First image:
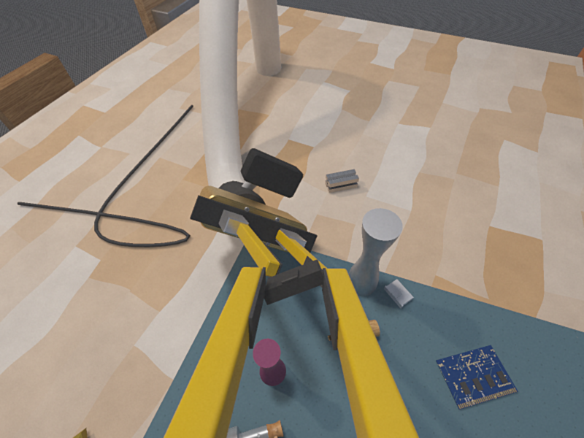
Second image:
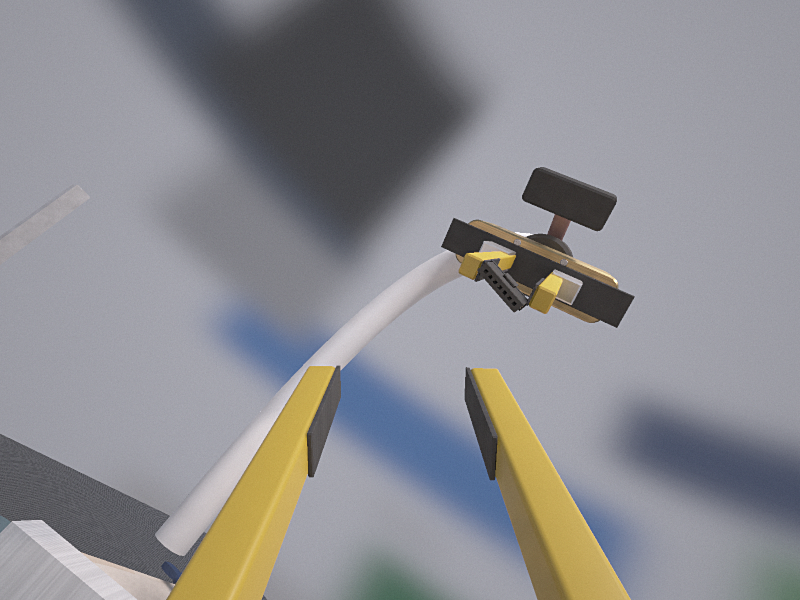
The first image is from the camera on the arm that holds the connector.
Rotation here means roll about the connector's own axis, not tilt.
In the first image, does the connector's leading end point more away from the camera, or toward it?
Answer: away
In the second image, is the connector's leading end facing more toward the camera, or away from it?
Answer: toward
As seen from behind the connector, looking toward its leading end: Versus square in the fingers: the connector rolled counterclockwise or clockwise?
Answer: counterclockwise
